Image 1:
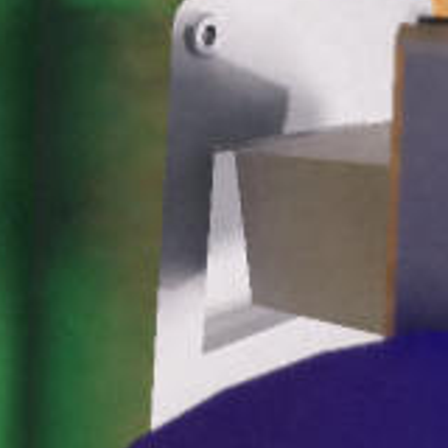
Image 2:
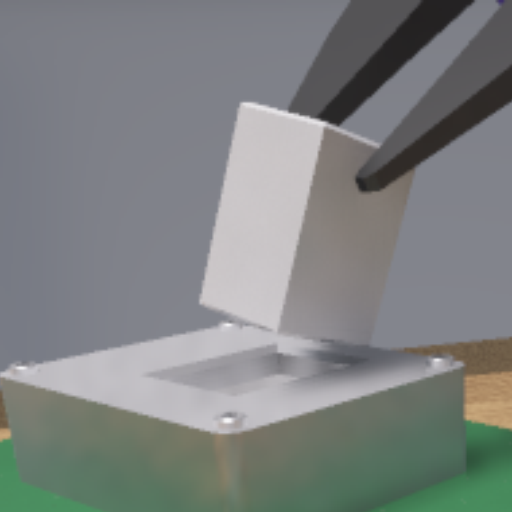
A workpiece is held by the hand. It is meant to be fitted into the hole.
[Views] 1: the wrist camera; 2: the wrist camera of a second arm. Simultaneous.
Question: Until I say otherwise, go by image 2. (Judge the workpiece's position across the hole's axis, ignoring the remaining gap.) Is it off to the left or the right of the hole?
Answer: right

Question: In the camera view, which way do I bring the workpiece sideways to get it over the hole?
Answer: To the left

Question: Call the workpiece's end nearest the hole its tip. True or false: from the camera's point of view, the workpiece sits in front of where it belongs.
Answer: True

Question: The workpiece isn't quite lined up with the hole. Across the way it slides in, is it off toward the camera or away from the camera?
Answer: toward

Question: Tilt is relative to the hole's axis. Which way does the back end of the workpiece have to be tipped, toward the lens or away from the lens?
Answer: Toward the lens

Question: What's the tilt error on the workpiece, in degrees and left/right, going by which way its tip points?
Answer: 18° left
